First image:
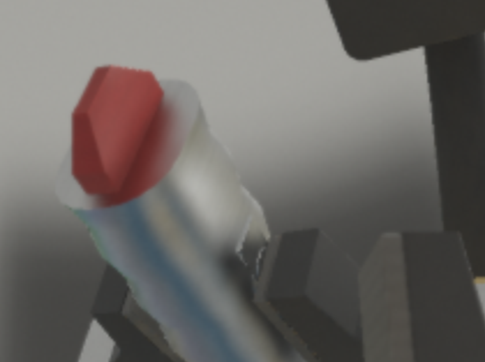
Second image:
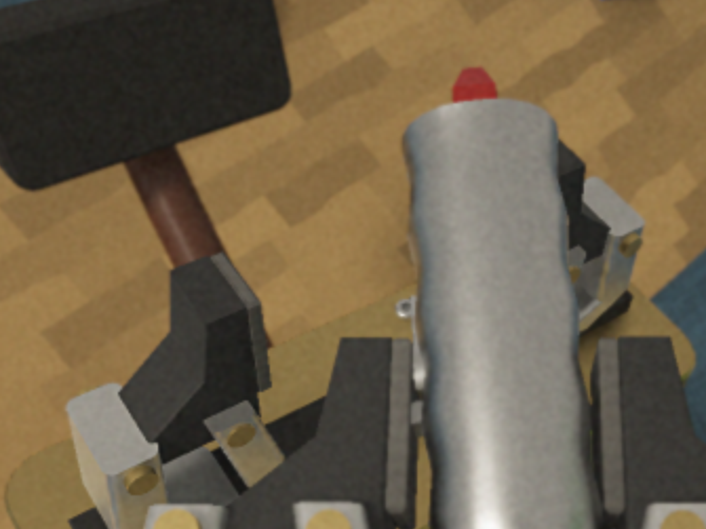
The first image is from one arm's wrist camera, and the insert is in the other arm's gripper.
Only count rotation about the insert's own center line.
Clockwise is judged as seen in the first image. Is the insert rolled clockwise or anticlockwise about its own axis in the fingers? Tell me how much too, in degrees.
2° clockwise
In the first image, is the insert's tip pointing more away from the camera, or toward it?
Toward
